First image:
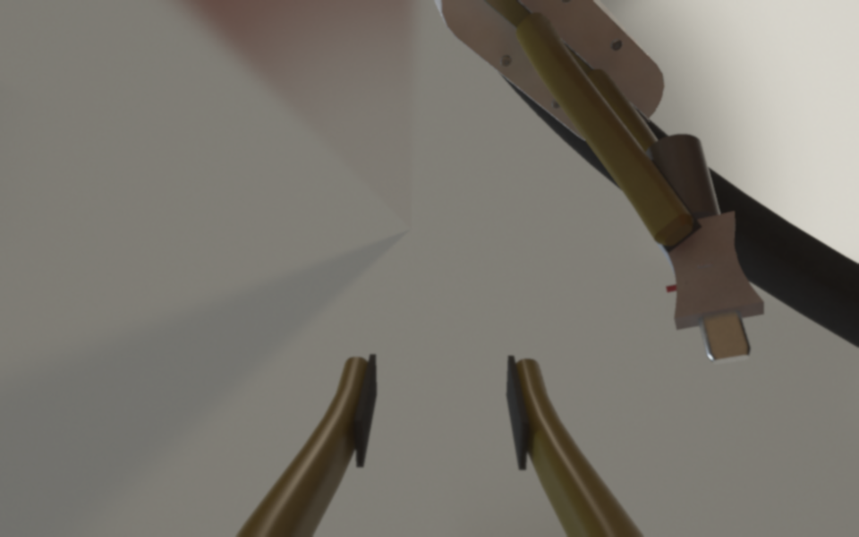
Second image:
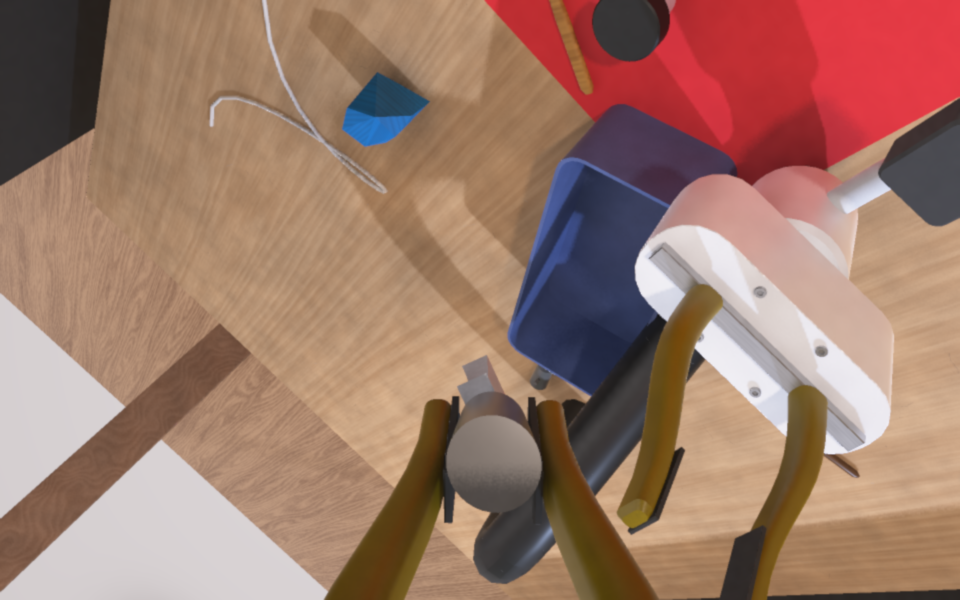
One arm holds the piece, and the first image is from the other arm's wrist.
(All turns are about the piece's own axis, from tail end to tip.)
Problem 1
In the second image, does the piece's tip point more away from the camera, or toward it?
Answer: away

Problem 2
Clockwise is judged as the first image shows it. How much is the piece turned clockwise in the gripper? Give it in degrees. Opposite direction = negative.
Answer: 25

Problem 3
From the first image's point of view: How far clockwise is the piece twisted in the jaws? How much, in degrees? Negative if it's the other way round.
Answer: 25
